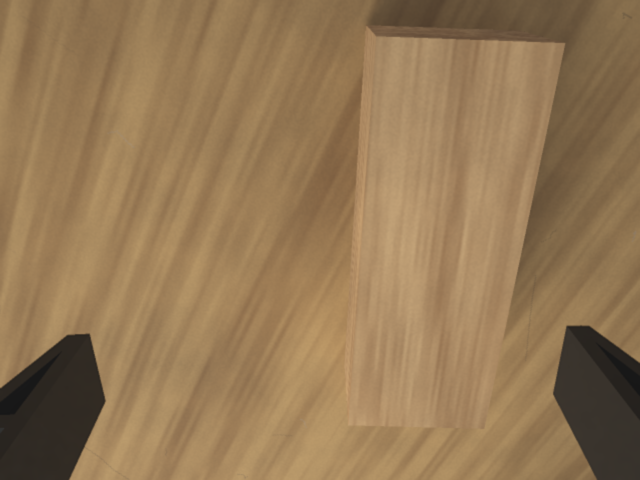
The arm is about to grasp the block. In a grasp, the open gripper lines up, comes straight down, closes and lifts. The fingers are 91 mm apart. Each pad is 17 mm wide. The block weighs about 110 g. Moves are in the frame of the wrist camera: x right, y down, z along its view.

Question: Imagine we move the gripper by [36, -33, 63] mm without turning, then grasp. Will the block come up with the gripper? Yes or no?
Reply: Yes
